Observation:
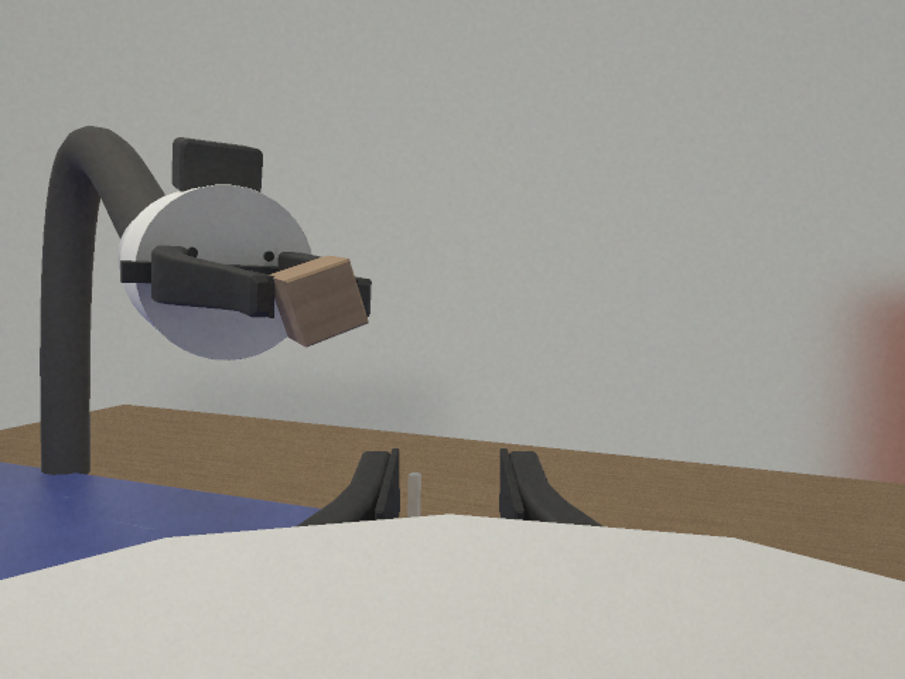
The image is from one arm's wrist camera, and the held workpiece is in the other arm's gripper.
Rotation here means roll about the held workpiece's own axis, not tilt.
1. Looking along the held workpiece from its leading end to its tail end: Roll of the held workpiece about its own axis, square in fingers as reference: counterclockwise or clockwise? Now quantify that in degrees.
Counterclockwise, 21 degrees
